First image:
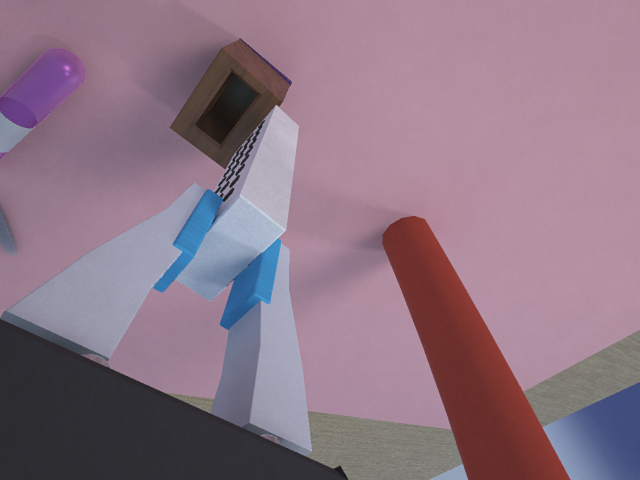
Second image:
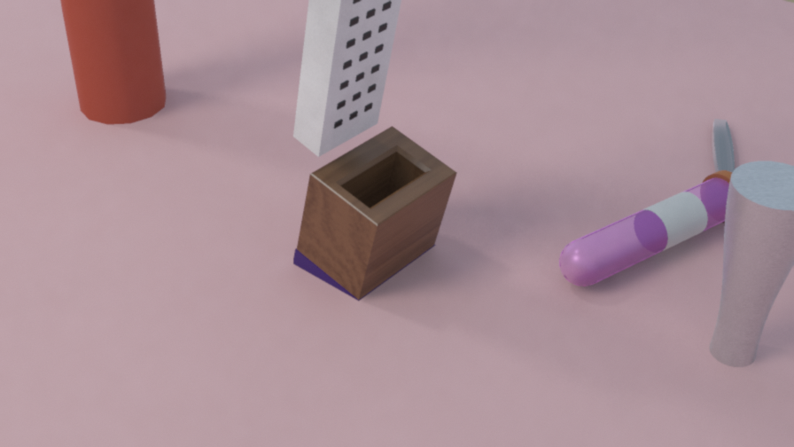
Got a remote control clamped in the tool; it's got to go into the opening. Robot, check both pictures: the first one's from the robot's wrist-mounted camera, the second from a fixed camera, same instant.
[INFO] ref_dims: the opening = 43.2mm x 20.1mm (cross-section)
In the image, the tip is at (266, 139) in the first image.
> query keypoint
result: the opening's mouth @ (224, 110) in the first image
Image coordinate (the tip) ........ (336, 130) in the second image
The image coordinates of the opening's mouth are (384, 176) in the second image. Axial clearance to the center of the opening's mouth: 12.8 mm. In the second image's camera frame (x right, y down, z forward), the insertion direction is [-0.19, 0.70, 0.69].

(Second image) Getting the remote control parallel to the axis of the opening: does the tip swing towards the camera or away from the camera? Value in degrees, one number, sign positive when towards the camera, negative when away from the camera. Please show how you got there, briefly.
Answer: If it were straight, the remote control would be seen about 51° from end-on
It's seen about 49° from end-on
Its tail end leans 51 - 49 = 2° towards the camera, so its tip points away from the camera
Answer: 2

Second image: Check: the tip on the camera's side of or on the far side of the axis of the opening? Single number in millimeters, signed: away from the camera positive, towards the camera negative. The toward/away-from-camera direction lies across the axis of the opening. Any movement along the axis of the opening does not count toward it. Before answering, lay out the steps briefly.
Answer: The second image: tip at (336, 130), opening at (384, 176)
The first image: tip at (266, 139), opening at (224, 110)
Let g be the gap along the axis, d the offset away from the second image's camera, and s the offset to the right in the second image
s ≈ -28.7 mm
In the second image it looks 16.2 mm out along the axis: 0.75 g + 0.66 d + 0.02 s = 16.2
In the first image it looks 29.1 mm across the axis (right is positive): 0.64 d - 0.77 s = 29.1
Solving: g = 12.7 mm, d = 10.9 mm
Answer: 10.9

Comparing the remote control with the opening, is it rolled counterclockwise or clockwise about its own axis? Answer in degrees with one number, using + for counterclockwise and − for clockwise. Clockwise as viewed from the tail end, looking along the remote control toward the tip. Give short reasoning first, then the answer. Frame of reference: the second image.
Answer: Across its tip, its midline runs from (324, 121) to (347, 140)
Matched to the opening, that would run from (323, 121) to (348, 139)
So it's rolled about 2° clockwise
Answer: -2

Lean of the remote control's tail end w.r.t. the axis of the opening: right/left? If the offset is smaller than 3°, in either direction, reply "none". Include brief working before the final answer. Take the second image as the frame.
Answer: Tip at (336, 130)
50 mm back along its center line: (348, 51)
If it were straight, that would be at (351, 49)
The difference has a component of 3.0 px left
At about 2.14 px/mm, that's 3.0 / 2.14 = 1.4 mm
Its tail end leans asin(1.4 / 50) = 2° that way, so its tip points right
Answer: none
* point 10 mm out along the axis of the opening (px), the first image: (221, 115)
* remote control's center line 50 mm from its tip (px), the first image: (255, 168)
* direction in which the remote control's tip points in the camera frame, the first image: [-0.02, -0.53, 0.85]
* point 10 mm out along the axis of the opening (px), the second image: (387, 161)
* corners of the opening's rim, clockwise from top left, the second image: (340, 182), (397, 148), (426, 169), (370, 205)
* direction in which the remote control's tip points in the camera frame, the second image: [-0.16, 0.68, 0.72]
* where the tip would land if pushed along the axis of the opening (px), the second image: (332, 149)
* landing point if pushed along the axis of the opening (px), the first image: (268, 133)
